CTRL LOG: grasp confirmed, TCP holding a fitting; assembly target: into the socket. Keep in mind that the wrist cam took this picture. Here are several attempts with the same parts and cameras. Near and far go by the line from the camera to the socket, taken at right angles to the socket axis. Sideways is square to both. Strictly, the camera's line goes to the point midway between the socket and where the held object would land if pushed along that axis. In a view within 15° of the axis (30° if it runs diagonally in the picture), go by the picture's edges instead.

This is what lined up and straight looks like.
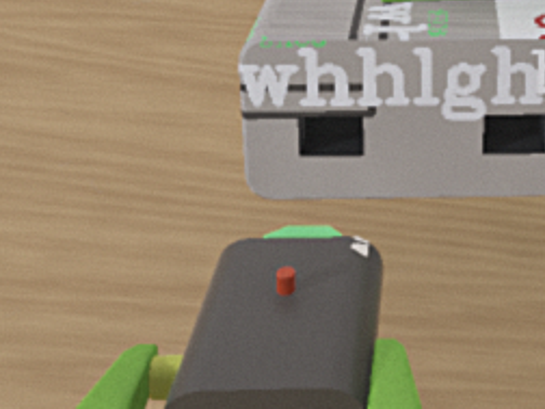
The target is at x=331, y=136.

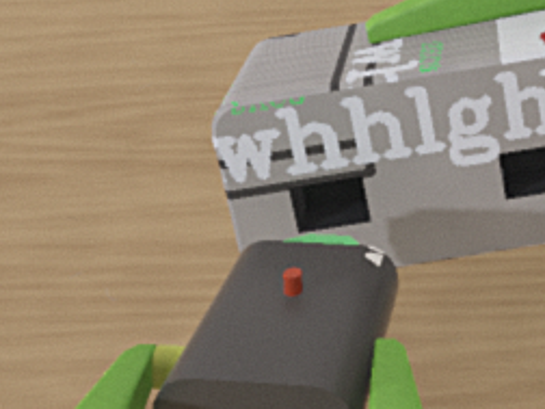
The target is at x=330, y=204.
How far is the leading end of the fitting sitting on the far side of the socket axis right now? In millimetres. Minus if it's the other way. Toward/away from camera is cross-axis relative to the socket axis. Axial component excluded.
2.0
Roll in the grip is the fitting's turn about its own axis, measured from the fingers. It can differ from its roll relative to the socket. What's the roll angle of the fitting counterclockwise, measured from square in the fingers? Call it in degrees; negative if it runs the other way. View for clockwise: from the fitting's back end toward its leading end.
0

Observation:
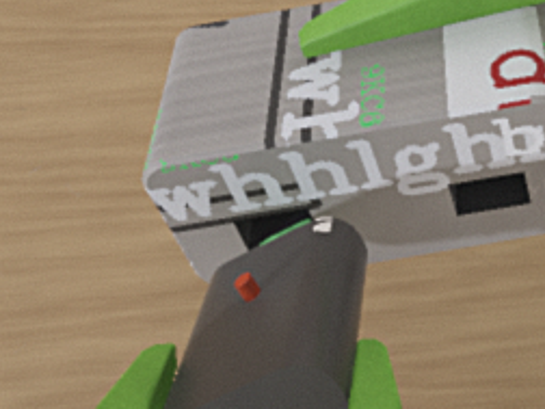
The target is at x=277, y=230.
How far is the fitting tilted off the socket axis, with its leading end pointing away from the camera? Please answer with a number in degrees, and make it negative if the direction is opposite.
21
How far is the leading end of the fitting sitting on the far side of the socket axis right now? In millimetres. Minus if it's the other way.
-3.4
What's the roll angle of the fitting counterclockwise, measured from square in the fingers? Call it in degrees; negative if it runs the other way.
28

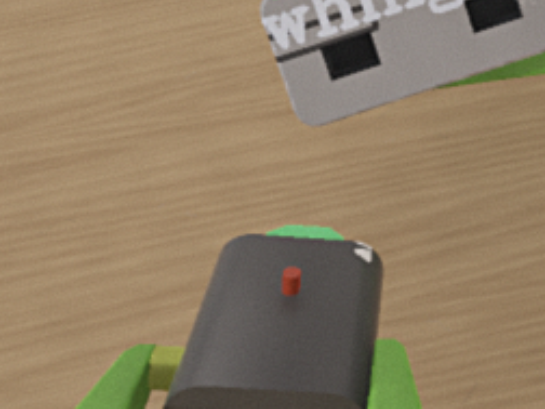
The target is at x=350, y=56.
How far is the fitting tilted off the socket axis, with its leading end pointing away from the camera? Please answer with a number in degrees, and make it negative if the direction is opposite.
-10
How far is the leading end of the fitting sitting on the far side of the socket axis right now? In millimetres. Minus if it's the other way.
9.1
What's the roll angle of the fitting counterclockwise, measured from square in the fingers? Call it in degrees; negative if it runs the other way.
-6

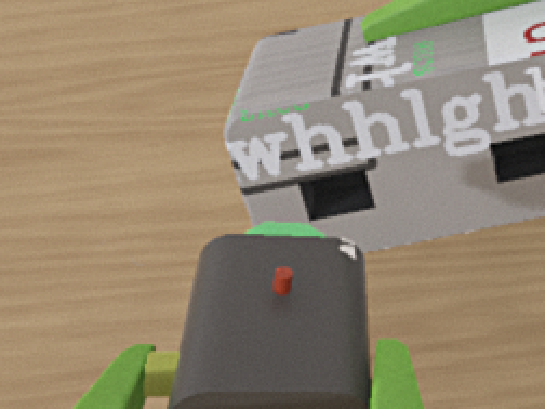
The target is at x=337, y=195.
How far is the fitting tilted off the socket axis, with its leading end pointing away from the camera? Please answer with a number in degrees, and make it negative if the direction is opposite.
3
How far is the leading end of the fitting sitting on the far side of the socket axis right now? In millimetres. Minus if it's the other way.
-6.1
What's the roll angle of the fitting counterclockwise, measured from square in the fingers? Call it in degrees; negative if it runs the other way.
-8

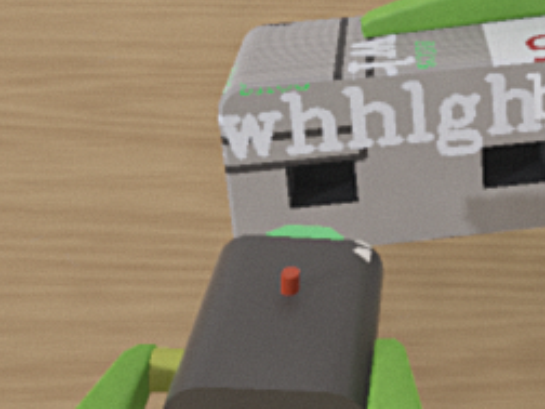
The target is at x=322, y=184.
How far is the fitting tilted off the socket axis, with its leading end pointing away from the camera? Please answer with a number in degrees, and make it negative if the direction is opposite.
-2
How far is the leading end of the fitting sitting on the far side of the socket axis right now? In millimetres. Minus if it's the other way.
-2.2
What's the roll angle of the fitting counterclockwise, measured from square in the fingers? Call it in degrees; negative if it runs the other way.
-5

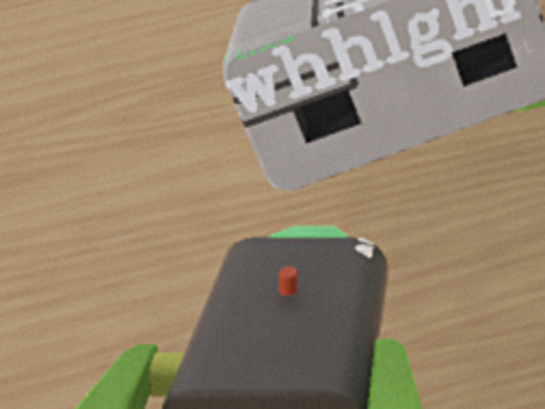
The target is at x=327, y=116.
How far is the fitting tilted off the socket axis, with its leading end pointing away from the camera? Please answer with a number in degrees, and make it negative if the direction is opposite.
-2
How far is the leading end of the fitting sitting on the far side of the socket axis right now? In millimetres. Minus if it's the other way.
-3.5
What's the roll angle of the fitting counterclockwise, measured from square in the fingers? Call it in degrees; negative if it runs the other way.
0

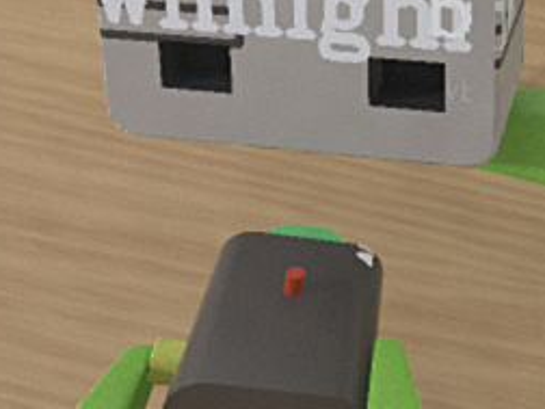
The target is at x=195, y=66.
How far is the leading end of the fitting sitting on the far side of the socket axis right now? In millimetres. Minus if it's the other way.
6.3
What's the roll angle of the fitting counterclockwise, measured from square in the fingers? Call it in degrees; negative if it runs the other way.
-9
